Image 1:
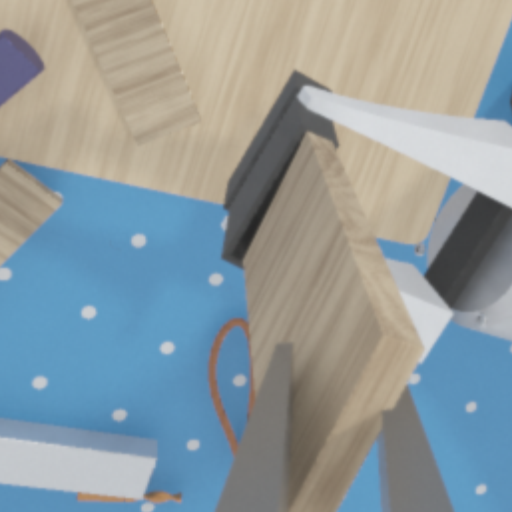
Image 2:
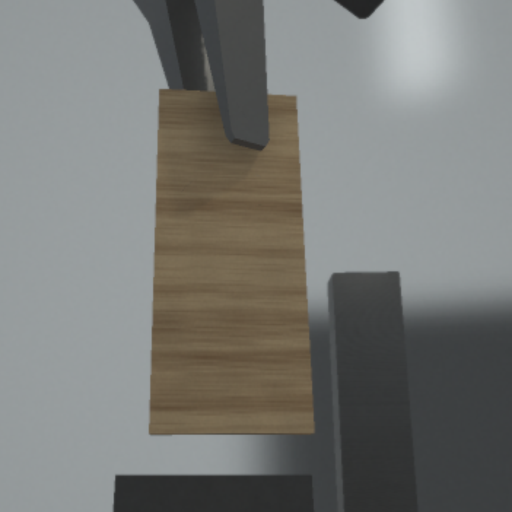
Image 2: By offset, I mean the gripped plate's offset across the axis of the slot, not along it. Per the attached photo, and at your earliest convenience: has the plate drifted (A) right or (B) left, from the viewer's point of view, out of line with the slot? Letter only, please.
A
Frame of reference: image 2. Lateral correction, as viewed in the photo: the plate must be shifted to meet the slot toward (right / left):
Left
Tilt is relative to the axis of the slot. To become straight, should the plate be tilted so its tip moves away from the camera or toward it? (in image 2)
It should be tilted so its tip moves toward the camera.
